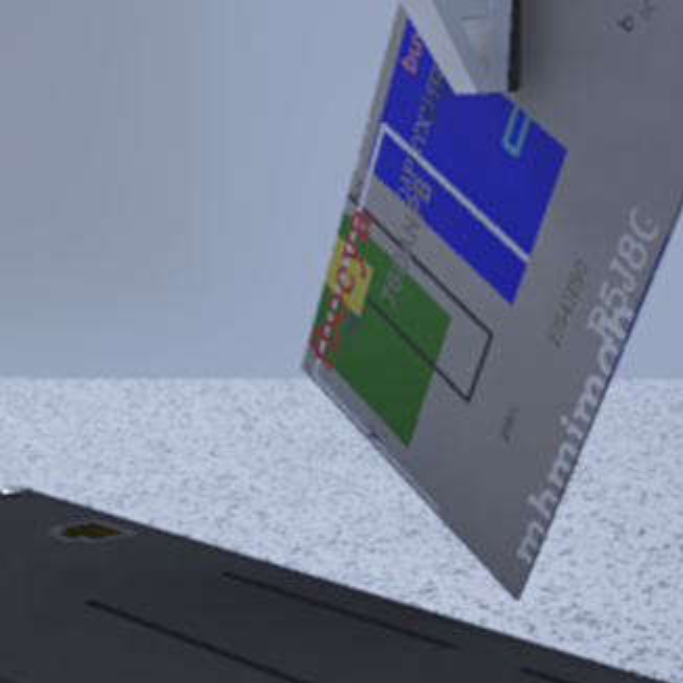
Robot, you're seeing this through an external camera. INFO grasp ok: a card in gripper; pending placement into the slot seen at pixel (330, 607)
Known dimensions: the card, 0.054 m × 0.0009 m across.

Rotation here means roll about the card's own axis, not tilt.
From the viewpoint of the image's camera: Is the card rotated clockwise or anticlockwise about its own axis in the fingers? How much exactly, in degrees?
19° anticlockwise

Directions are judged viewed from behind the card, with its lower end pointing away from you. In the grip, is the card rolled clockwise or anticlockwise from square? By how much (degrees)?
19° anticlockwise

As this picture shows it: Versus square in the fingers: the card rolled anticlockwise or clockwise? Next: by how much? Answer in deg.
19° anticlockwise

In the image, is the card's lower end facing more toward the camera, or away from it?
away
